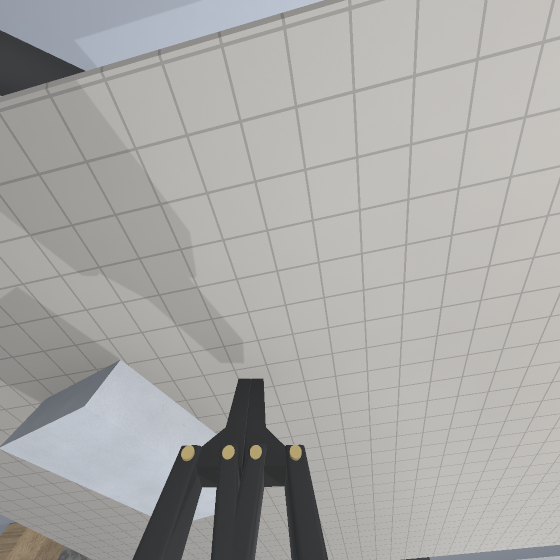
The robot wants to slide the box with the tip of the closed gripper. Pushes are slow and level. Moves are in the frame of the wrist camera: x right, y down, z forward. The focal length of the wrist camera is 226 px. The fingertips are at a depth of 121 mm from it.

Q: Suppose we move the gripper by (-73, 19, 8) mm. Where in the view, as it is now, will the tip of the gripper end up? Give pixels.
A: (126, 415)

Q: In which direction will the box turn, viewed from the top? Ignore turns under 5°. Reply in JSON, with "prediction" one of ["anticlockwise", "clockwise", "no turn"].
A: {"prediction": "anticlockwise"}

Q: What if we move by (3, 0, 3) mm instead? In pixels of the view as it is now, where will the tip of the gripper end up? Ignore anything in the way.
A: (257, 387)

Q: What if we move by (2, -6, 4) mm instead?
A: (256, 375)

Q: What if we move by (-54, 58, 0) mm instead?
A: (151, 496)

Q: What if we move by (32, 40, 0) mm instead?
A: (310, 463)

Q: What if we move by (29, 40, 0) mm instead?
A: (306, 463)
